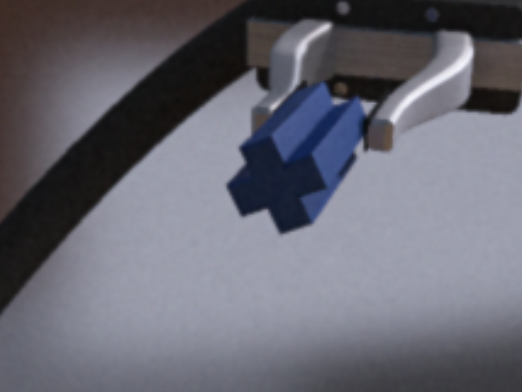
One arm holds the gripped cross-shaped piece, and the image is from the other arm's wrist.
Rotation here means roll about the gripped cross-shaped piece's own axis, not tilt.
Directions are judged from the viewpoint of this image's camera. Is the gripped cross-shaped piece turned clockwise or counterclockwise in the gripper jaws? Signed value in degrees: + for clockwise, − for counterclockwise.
-25.7

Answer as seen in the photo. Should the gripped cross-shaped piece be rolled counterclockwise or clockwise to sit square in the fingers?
Clockwise

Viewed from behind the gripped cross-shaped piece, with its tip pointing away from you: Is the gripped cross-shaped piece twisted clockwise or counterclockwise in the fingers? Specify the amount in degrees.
Clockwise, 25.7 deg

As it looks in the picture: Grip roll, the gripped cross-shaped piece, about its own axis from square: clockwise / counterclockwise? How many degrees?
Counterclockwise, 25.7 deg
